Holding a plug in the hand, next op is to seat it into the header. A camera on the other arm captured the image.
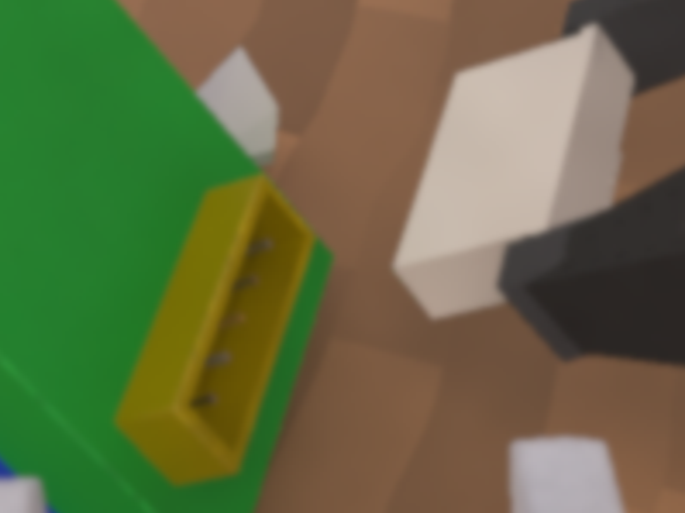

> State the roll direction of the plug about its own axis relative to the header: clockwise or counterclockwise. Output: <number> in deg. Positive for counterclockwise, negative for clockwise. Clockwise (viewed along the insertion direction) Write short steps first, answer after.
Across its leading end, its midline runs from (424, 165) to (462, 215)
Matched to the header, that would run from (424, 166) to (462, 214)
So it's rolled about 2° clockwise
=> -2

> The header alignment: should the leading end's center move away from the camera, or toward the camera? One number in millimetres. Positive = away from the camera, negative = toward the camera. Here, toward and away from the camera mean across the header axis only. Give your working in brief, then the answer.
Leading end at (443, 190), header at (251, 315)
Gap along the axis ≈ 23.9 mm
Pushed straight in, it lands at (287, 235)
Its miss has a component of 55.2 px away from the camera
Scale that way ≈ 4.79 px/mm
Offset = 55.2 / 4.79 = 11.5 mm
=> -11.5

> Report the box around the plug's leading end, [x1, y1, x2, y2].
[390, 74, 490, 319]

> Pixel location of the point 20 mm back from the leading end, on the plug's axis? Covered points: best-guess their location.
(588, 150)

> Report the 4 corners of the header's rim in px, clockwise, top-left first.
(267, 190), (306, 236), (233, 453), (188, 405)

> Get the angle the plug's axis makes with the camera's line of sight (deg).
59 deg

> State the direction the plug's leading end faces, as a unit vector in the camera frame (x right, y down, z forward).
[-0.77, 0.33, 0.55]

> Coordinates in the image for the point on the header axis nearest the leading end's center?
(413, 272)

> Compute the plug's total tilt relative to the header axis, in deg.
1 deg
